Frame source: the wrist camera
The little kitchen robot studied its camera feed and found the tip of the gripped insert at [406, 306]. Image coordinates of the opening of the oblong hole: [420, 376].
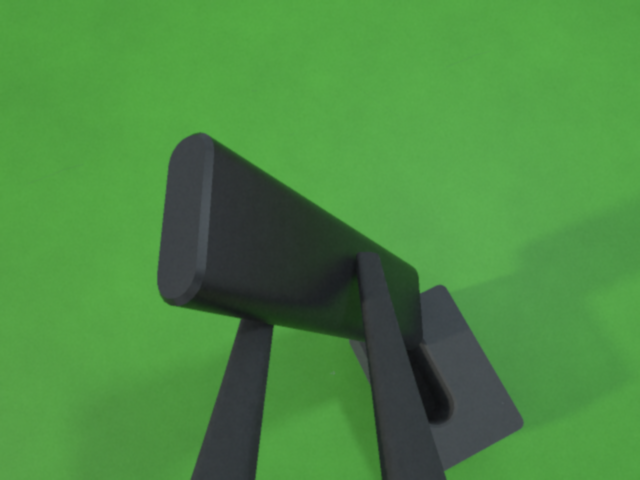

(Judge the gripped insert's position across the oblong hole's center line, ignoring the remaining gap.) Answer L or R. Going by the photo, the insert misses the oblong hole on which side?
L
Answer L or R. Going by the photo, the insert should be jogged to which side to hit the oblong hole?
R
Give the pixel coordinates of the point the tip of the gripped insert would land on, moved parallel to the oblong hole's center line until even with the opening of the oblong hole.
[405, 307]
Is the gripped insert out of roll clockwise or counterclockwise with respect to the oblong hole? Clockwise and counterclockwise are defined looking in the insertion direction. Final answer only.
clockwise
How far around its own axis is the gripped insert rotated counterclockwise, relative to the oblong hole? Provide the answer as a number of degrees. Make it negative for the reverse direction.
-26
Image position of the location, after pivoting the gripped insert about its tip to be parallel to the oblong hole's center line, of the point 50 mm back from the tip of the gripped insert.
[437, 274]
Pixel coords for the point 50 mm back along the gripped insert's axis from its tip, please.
[352, 283]
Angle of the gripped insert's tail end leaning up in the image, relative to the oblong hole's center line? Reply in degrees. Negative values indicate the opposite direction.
-1
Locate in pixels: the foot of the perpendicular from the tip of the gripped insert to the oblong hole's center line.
[422, 376]
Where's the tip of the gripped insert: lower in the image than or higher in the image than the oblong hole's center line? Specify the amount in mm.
higher, 28.1 mm
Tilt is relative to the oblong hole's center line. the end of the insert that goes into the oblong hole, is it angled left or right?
right
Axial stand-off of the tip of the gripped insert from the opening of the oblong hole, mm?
Unclear when looking along the axis: probably 0 to 11 mm. A look from the side would help.
